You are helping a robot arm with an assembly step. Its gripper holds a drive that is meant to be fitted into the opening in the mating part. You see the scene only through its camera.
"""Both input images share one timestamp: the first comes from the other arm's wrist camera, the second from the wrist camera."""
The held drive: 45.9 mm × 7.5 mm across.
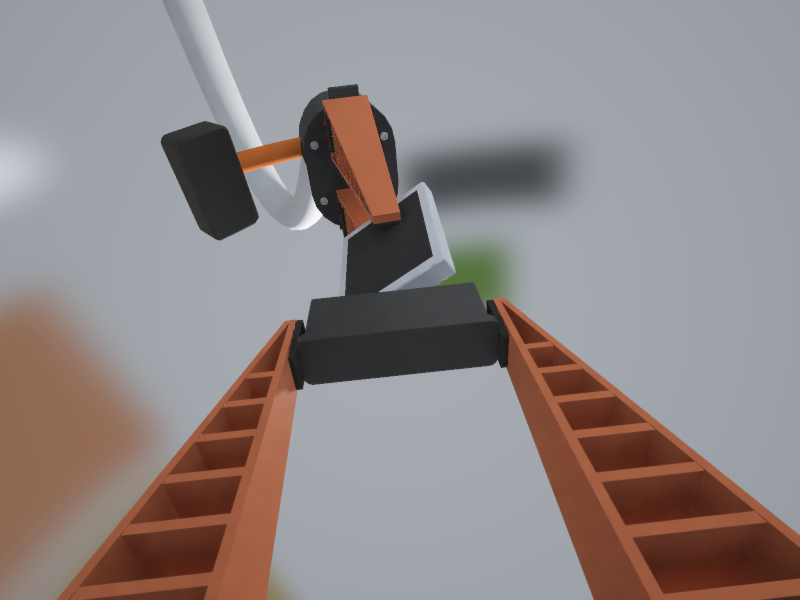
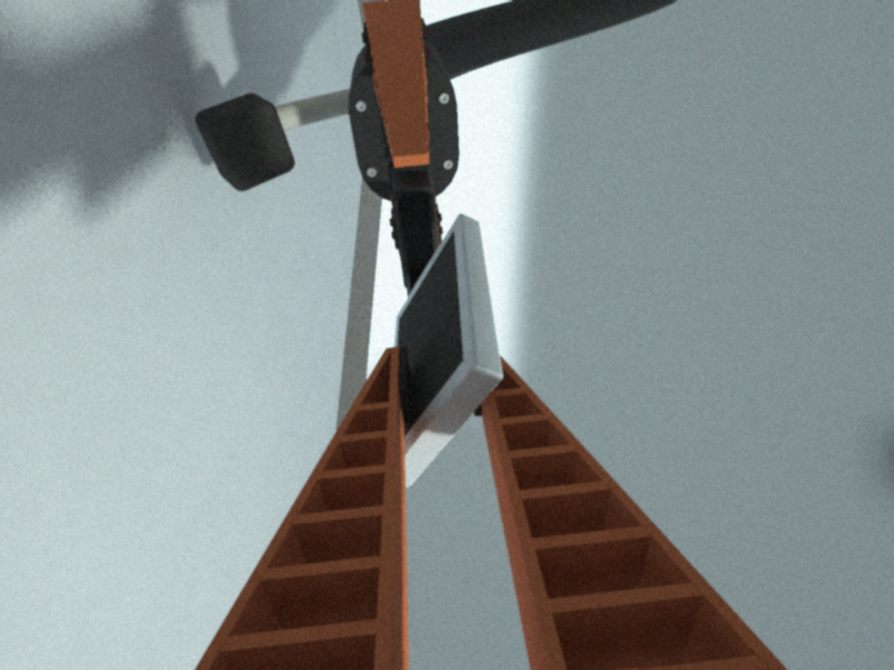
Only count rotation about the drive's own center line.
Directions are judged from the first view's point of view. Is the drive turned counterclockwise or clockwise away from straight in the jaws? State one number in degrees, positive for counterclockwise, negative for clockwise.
+32
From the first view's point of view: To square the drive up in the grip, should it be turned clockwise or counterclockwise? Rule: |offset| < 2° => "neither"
clockwise
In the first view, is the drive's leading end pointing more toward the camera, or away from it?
toward
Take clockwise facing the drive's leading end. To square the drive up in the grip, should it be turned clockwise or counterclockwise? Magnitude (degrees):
32° clockwise
